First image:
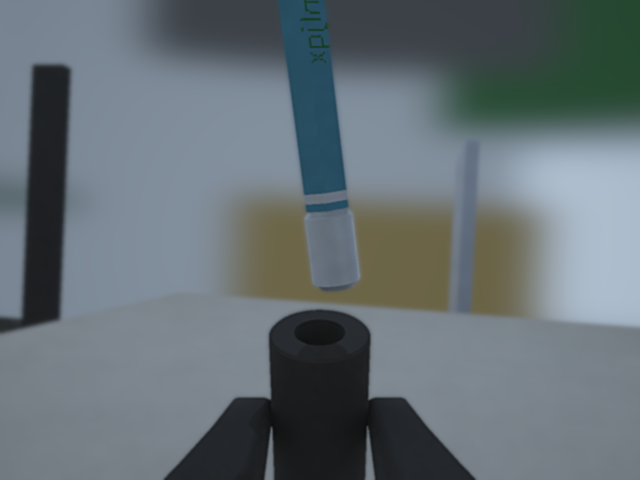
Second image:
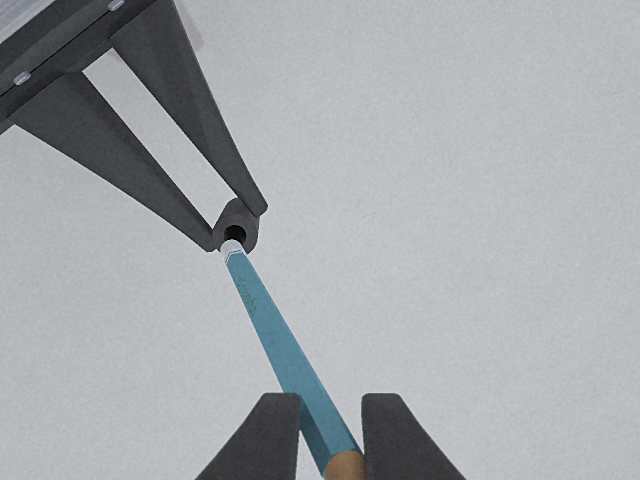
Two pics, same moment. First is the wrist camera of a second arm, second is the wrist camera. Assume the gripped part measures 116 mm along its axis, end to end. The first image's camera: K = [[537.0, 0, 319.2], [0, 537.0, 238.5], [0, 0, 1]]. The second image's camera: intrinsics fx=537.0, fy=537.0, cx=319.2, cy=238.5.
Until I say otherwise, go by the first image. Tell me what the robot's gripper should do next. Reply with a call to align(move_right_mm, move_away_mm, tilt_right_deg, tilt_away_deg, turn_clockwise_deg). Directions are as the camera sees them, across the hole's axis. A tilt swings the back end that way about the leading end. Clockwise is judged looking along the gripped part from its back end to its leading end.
align(-2.5, -1.9, 7, -11, 0)
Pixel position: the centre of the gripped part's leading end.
(337, 286)
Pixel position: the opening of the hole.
(319, 331)
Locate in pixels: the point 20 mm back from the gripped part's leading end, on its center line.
(320, 149)
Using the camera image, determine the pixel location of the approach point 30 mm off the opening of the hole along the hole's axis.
(319, 127)
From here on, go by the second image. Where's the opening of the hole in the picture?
(234, 236)
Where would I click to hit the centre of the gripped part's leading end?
(230, 249)
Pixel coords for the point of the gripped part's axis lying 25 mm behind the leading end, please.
(244, 275)
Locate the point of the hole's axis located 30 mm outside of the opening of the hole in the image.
(228, 257)
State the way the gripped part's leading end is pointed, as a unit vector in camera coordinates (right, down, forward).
[-0.30, -0.27, 0.91]
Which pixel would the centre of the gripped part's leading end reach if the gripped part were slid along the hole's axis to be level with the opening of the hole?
(232, 244)
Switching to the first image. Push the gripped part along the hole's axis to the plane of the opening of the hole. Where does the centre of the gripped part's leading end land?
(336, 325)
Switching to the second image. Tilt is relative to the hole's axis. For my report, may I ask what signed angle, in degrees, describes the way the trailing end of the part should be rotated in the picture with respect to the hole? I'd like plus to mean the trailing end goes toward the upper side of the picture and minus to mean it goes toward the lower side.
+4.5°
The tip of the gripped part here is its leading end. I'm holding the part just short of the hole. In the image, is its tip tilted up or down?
Up
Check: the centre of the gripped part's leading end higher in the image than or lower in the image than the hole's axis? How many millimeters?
3.0 mm lower
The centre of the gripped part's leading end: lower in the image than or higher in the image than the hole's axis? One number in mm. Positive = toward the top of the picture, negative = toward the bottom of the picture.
-3.0
